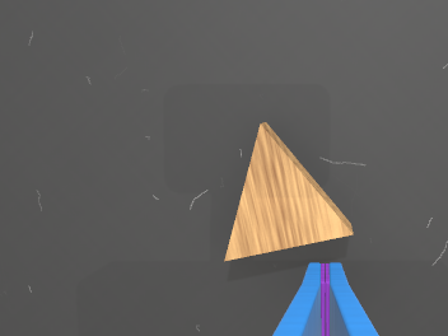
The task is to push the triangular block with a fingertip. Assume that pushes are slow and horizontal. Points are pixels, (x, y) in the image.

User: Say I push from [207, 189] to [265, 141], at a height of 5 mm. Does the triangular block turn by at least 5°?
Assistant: Yes.
